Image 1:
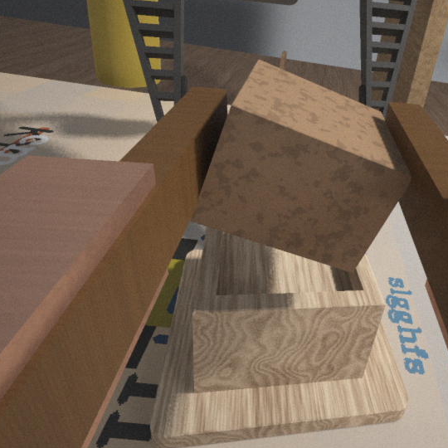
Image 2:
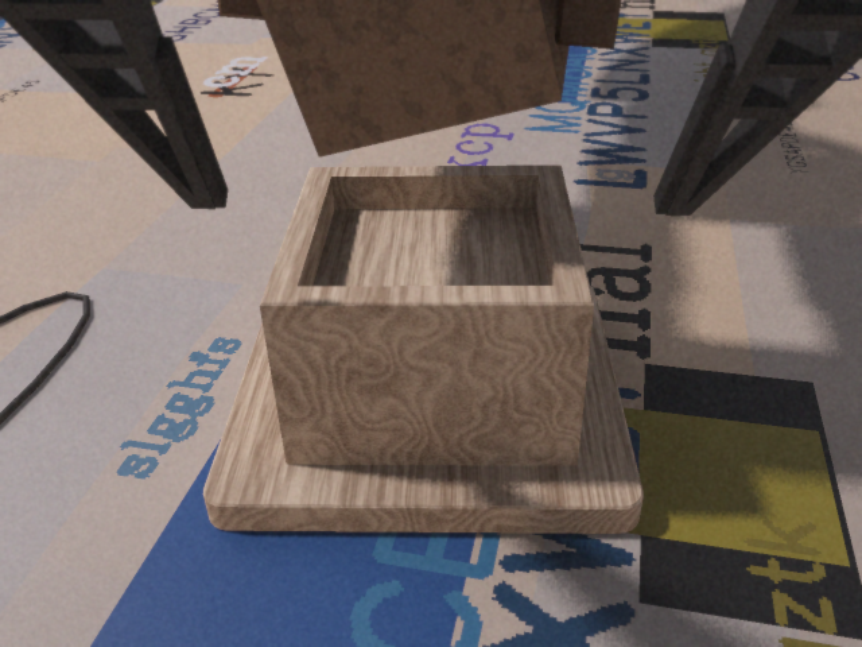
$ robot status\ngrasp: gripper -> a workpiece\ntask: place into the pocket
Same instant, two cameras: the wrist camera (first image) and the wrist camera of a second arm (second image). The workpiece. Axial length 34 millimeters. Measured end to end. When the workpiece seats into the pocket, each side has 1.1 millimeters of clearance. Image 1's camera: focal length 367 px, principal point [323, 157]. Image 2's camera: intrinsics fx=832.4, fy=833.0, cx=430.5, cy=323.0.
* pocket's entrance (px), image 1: [286, 242]
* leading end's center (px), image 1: [281, 200]
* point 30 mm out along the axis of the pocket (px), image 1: [295, 175]
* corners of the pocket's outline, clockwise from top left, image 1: [224, 204], [334, 206], [363, 290], [215, 295]
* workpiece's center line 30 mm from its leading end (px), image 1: [318, 121]
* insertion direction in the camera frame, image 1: [-0.15, 0.88, 0.45]
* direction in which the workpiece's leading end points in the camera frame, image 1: [-0.41, 0.82, 0.40]
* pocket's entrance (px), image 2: [430, 224]
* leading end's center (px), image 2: [454, 87]
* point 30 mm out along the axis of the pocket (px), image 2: [426, 84]
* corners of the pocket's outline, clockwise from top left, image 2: [331, 176], [538, 175], [557, 285], [297, 286]
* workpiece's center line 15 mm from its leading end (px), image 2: [432, 13]
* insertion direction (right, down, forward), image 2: [0.02, 0.82, 0.57]
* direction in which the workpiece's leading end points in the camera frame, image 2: [0.29, 0.81, 0.51]
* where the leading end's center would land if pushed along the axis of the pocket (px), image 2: [455, 203]
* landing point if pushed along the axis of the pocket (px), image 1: [274, 261]
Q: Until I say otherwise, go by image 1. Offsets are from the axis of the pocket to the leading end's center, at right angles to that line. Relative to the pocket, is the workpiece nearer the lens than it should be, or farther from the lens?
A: Nearer
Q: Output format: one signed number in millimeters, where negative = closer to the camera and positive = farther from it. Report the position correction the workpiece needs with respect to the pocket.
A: 10.5
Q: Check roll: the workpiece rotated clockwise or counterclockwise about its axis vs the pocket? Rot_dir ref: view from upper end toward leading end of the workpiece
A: clockwise
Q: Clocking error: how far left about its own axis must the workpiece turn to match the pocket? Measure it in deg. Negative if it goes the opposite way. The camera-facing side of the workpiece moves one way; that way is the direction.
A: -8
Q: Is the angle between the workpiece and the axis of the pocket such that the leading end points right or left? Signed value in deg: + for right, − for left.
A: -16
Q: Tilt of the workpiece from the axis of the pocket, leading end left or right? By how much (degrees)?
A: left, 16°
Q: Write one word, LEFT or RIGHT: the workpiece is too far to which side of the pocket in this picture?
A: LEFT
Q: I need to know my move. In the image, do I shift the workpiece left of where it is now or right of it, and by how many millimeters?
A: Right of it, 3.5 mm
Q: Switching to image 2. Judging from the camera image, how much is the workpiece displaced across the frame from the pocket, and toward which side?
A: 5.4 mm toward the right
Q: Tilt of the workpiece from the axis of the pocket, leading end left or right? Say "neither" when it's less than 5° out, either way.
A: right
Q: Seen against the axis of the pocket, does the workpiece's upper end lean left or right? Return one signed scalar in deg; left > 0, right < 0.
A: 16
